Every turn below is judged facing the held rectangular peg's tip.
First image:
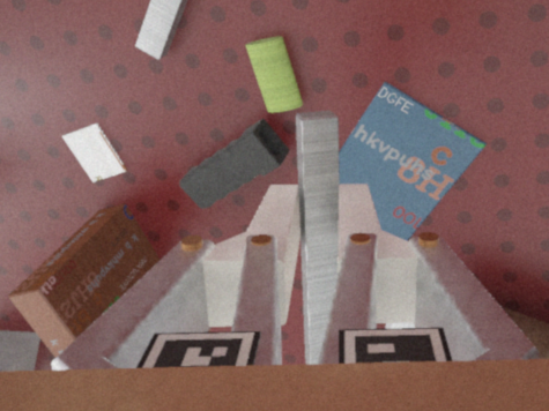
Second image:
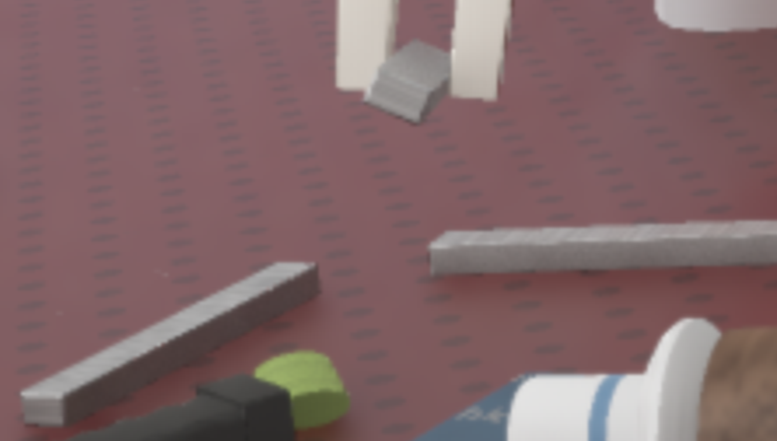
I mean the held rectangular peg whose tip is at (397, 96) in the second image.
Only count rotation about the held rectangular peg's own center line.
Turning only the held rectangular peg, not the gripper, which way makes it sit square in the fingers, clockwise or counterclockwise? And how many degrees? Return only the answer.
18.4° counterclockwise
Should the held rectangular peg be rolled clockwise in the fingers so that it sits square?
no
